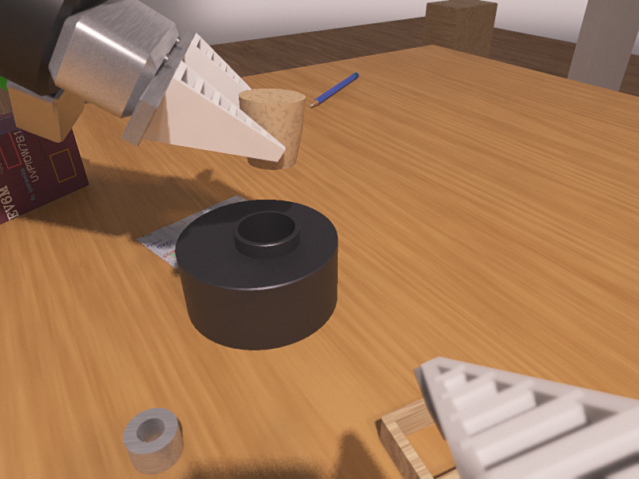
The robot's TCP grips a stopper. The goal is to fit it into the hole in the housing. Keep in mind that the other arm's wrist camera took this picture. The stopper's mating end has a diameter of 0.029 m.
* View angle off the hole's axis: 58°
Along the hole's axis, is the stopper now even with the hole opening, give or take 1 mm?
No
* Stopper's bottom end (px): (271, 161)
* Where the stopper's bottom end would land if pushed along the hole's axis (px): (276, 219)
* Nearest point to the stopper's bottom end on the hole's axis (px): (261, 167)
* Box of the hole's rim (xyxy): [237, 212, 295, 242]
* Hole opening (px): (266, 226)
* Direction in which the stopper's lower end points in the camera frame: [-0.05, 0.88, 0.48]
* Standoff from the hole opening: 33.4 mm
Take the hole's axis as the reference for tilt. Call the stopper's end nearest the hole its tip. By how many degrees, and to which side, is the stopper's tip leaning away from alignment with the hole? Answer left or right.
4 degrees, left
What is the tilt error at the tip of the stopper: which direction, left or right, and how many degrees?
Left, 4°
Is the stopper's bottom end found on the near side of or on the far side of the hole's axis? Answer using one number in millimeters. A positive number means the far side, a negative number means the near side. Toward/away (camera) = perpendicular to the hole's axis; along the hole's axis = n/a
6.8
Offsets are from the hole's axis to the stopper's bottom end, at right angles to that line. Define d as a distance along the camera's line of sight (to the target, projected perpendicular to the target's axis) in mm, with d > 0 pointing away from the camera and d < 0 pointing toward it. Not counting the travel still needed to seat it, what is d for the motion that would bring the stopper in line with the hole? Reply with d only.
-6.8
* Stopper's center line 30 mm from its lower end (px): (272, 99)
